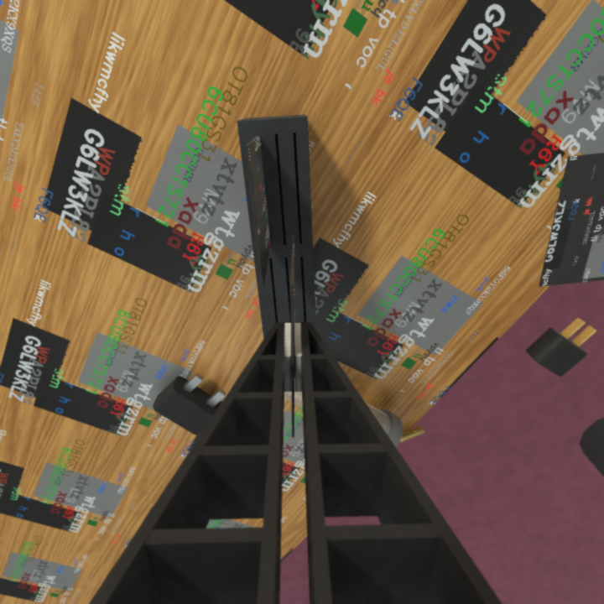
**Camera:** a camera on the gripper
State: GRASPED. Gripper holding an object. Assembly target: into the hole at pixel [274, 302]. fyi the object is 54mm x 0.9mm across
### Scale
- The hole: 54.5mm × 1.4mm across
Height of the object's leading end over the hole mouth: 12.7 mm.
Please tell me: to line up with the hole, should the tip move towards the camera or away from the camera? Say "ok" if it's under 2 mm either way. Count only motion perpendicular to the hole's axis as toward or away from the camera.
Away
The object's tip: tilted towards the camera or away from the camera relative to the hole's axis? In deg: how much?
8 degrees away
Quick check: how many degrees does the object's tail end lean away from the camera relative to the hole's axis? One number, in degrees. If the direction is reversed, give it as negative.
-8
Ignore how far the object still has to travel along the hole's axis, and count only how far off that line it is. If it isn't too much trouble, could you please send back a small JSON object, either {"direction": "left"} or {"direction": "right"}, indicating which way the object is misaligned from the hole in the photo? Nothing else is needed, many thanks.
{"direction": "right"}
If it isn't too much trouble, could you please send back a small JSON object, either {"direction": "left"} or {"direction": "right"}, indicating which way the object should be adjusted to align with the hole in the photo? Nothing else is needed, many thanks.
{"direction": "left"}
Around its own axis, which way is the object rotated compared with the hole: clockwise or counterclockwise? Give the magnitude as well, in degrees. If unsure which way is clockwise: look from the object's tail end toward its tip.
3 degrees clockwise
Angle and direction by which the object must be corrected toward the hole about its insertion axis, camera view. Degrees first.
3° counterclockwise
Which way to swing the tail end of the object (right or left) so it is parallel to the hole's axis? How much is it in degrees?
1 degree right
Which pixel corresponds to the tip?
(293, 284)
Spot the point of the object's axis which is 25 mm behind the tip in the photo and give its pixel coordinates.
(293, 300)
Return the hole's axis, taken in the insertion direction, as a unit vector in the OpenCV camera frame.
[-0.03, -0.47, 0.88]
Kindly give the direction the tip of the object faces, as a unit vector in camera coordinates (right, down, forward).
[-0.02, -0.34, 0.94]
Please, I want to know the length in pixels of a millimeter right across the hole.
1.7
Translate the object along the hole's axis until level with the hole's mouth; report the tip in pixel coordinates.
(293, 275)
